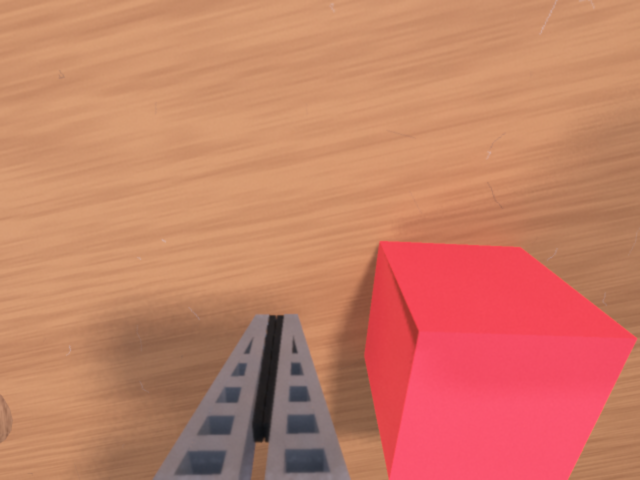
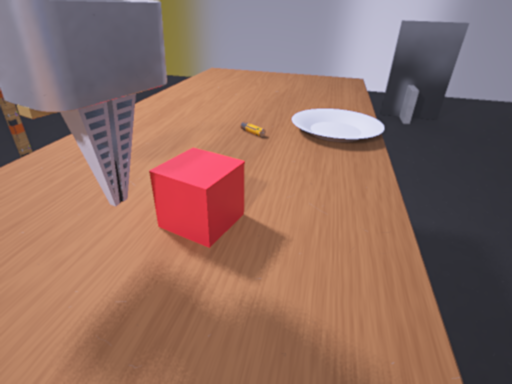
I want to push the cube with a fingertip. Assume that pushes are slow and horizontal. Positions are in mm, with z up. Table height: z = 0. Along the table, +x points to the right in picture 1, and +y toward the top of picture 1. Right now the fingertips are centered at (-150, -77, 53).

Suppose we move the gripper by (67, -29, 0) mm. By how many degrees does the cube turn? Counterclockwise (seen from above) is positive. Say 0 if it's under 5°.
0

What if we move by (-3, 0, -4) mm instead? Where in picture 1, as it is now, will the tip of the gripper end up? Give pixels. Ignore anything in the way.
(268, 314)

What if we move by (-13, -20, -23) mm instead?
(249, 329)
